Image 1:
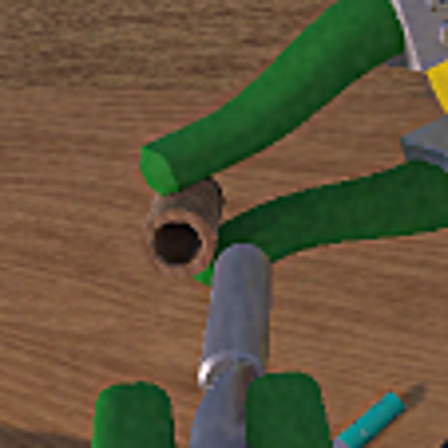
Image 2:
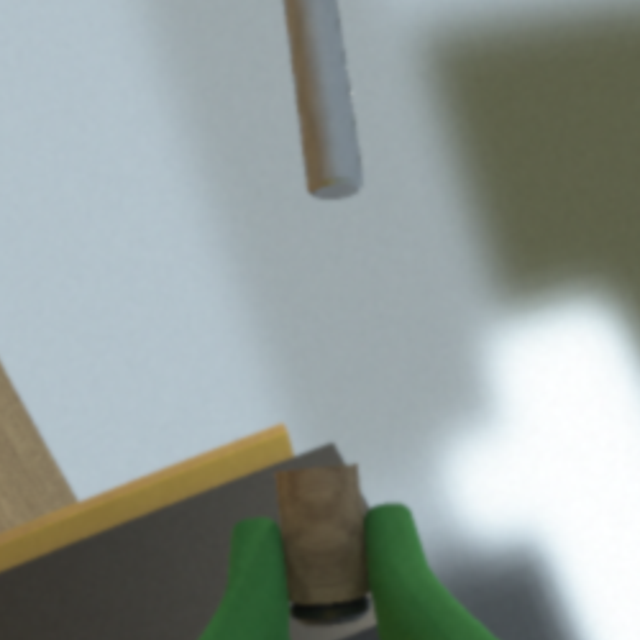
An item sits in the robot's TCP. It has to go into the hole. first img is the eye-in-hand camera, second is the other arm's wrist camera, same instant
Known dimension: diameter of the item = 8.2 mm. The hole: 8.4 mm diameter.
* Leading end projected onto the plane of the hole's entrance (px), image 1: (254, 180)
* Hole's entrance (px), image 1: (177, 244)
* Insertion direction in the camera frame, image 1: [0.10, -0.50, 0.86]
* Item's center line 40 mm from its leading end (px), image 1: (230, 403)
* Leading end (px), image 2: (336, 192)
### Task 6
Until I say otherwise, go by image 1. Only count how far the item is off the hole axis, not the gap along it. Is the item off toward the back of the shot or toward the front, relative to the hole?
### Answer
Toward the front
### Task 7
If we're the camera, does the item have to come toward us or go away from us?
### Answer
away from us
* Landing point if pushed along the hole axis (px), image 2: (366, 461)
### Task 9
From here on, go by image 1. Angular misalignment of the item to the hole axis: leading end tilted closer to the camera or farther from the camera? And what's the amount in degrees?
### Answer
0°
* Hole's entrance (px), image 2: (316, 467)
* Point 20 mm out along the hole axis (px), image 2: (303, 343)
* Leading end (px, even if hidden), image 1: (243, 267)
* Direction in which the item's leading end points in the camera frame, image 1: [0.09, -0.50, 0.86]
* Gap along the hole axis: 38.9 mm
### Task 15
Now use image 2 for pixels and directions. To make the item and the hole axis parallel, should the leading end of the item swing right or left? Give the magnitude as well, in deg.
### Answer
0°
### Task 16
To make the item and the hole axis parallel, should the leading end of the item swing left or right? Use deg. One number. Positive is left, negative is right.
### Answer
0
